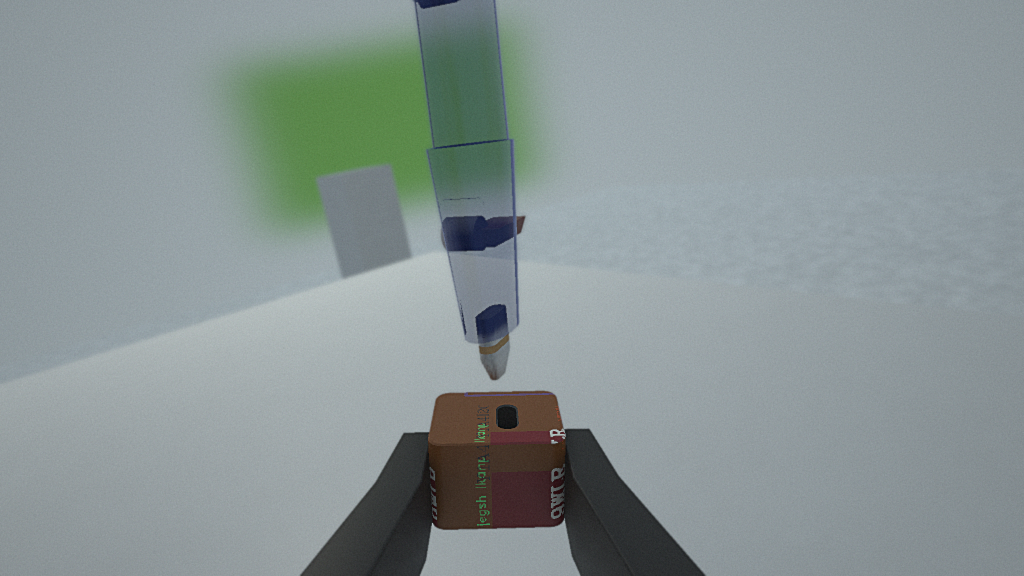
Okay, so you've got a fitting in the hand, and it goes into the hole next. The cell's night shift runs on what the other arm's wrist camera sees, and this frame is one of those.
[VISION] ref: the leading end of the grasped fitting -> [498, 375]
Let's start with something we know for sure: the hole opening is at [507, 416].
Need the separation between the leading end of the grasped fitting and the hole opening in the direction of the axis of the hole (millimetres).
8.0 mm

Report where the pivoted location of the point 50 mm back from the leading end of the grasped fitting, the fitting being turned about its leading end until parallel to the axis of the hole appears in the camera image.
[492, 59]

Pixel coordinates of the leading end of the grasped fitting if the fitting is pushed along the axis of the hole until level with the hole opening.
[498, 418]

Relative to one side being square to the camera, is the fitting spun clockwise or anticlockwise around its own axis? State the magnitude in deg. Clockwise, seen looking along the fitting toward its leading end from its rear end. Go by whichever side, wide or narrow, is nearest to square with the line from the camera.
clockwise, 26 degrees

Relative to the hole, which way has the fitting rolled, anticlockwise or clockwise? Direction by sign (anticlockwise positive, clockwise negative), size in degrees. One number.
-24

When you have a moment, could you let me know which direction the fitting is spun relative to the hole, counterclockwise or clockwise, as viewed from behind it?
Clockwise

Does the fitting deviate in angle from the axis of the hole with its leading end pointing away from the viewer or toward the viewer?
toward

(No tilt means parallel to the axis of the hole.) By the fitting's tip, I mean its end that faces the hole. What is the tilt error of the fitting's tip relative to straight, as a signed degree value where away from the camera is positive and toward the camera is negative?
-2°

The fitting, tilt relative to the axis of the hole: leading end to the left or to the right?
right

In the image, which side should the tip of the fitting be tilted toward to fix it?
Left
